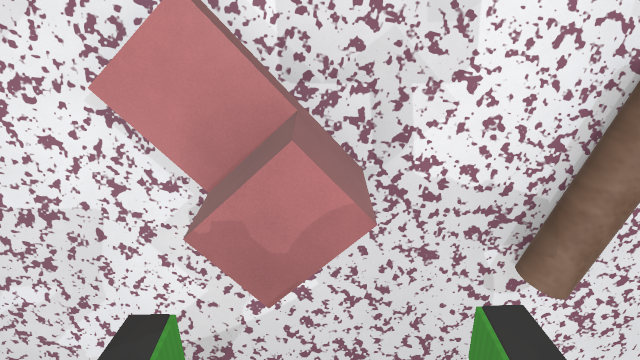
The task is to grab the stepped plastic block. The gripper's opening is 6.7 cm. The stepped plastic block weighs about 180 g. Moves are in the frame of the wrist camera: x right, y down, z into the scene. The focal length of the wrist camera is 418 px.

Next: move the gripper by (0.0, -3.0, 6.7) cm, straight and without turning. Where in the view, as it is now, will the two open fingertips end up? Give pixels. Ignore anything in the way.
(237, 198) and (408, 194)

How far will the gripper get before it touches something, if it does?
About 6.1 cm

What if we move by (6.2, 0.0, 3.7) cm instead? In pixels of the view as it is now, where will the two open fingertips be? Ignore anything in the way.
(414, 295) and (624, 290)

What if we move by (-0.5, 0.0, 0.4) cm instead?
(166, 332) and (444, 325)

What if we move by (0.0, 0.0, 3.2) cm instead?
(217, 300) and (434, 295)

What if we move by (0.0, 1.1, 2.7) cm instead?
(211, 343) and (438, 337)

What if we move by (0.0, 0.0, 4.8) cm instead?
(227, 286) and (420, 281)

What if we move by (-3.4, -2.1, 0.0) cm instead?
(35, 246) and (325, 239)

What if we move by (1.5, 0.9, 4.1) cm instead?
(267, 318) and (471, 313)
